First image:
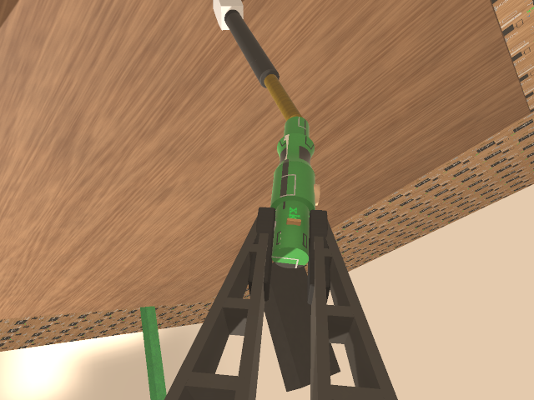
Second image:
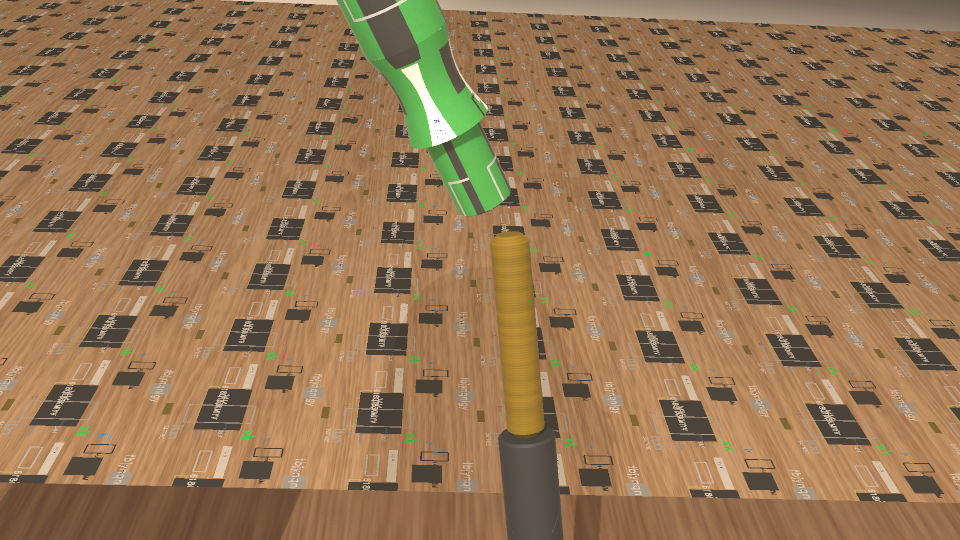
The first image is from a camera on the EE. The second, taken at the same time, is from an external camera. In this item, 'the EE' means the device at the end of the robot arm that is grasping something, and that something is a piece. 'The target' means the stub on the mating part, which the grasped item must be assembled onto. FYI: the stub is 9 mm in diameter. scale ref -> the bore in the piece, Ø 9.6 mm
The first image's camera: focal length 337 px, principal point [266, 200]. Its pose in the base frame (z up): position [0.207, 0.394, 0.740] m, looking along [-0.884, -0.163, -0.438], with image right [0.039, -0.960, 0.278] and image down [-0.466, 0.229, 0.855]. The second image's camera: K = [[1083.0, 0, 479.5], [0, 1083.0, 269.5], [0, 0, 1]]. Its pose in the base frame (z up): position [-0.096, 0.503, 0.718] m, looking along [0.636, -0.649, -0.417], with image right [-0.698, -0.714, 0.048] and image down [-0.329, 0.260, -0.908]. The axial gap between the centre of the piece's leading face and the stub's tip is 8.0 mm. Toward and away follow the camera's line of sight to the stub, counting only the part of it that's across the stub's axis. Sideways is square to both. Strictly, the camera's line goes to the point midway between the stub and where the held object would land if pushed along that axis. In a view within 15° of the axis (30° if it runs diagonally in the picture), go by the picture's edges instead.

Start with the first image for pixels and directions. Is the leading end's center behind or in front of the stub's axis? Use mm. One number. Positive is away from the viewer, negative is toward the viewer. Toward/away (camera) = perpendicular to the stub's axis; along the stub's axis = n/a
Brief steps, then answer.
The first image: leading end at [296, 126], stub at [296, 122]
The second image: leading end at [485, 200], stub at [508, 234]
Let g be the gap along the axis, d the offset away from the first image's camera, and s the offset to the right in the first image
s ≈ -0.9 mm
In the first image it looks 2.0 mm out along the axis: 0.68 g + 0.74 d = 2.0
In the second image it looks 8.0 mm out along the axis: 0.98 g - 0.07 d + 0.21 s = 8.0
Solving: g = 8.0 mm, d = -4.7 mm
So: -4.7

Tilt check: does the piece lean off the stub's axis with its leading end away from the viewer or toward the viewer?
away

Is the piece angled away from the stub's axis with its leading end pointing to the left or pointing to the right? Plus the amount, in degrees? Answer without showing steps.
right, 18°
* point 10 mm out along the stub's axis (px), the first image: [302, 133]
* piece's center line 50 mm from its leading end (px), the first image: [293, 190]
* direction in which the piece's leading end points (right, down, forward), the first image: [0.09, -0.72, 0.69]
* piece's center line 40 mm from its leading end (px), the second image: [407, 42]
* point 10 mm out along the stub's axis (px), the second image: [505, 190]
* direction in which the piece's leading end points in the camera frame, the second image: [0.41, 0.80, 0.43]
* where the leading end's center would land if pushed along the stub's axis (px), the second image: [488, 235]
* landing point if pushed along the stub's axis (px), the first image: [291, 118]
